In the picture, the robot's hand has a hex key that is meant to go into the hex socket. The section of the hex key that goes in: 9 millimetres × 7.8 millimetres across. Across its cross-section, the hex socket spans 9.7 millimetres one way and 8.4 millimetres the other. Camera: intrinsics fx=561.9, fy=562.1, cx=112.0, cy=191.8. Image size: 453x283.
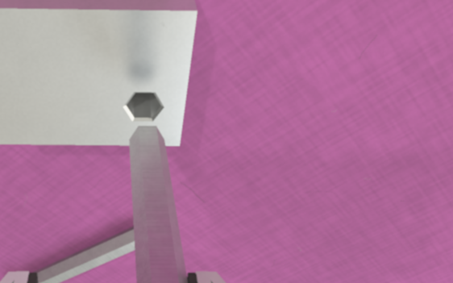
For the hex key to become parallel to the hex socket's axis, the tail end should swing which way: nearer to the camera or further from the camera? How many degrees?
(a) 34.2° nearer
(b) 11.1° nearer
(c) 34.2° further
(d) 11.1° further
d
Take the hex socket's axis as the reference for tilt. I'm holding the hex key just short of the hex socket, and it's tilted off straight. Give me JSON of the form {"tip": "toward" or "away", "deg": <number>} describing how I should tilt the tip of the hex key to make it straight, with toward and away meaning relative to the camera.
{"tip": "toward", "deg": 11.1}
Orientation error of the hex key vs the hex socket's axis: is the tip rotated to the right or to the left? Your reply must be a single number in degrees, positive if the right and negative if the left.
-0.8
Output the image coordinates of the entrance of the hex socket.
(143, 107)
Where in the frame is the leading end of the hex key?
(146, 138)
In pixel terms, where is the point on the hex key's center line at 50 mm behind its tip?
(160, 269)
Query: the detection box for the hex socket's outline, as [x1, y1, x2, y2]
[127, 94, 160, 119]
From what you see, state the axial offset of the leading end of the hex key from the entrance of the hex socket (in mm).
14.9 mm
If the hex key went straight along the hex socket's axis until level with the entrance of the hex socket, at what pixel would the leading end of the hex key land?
(143, 104)
